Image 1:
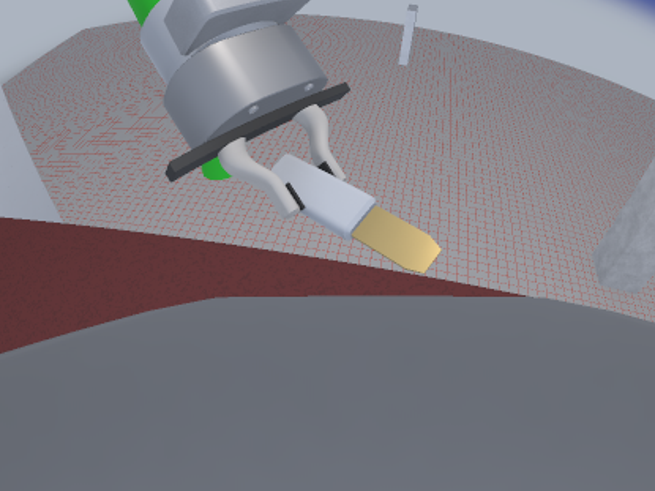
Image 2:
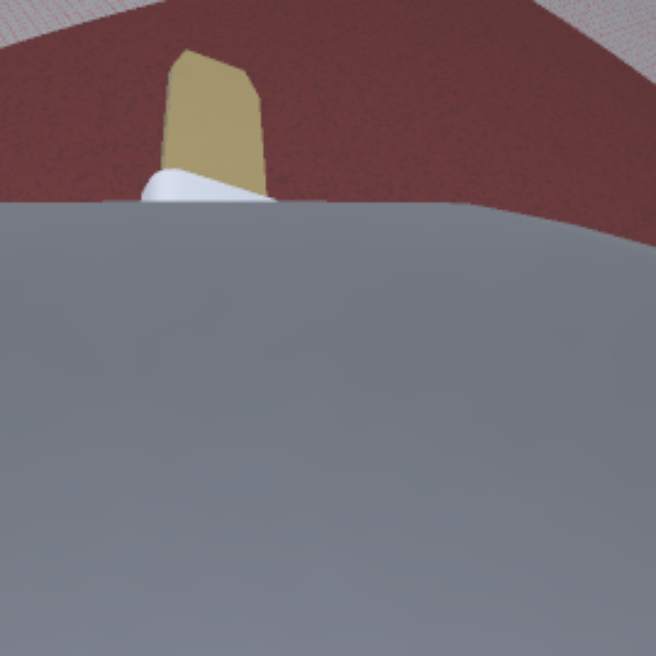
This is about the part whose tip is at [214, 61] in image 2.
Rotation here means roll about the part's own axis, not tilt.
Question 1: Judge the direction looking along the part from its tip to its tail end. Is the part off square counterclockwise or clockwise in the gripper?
counterclockwise
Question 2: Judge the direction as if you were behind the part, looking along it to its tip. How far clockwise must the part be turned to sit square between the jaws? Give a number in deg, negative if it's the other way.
-24.4
